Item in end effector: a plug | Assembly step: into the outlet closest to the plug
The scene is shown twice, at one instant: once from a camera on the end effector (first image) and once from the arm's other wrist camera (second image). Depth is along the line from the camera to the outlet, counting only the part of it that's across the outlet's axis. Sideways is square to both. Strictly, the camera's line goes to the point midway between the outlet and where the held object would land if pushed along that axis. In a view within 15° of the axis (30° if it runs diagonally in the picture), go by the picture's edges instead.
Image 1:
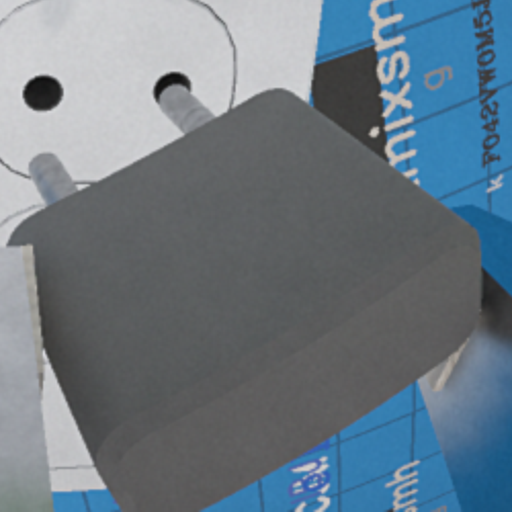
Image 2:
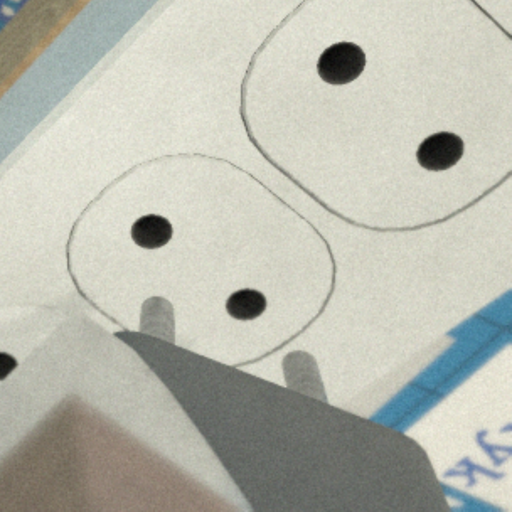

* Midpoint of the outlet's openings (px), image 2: (199, 268)
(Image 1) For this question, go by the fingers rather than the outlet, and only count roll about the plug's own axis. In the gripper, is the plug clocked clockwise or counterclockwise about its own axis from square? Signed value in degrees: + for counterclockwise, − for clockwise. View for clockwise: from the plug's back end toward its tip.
23.6
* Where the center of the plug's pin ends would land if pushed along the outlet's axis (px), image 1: (94, 92)
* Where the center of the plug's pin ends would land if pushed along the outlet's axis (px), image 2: (209, 276)
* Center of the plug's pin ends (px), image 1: (108, 131)
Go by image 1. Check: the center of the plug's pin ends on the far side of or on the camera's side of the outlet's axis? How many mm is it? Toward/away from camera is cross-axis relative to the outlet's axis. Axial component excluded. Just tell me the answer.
Camera's side, 1 mm
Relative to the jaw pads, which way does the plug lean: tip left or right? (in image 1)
Left
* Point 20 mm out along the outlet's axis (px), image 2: (228, 367)
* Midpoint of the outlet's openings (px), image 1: (108, 92)
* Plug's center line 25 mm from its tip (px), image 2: (243, 475)
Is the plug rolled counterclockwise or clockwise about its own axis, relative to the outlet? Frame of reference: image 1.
Counterclockwise
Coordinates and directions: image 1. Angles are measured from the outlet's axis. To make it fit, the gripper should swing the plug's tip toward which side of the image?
Right
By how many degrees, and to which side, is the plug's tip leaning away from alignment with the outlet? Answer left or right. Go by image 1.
10.2 degrees, left
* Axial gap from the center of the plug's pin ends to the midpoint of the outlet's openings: 13 mm
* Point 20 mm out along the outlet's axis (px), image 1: (134, 159)
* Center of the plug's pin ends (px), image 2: (227, 335)
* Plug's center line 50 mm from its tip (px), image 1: (309, 385)
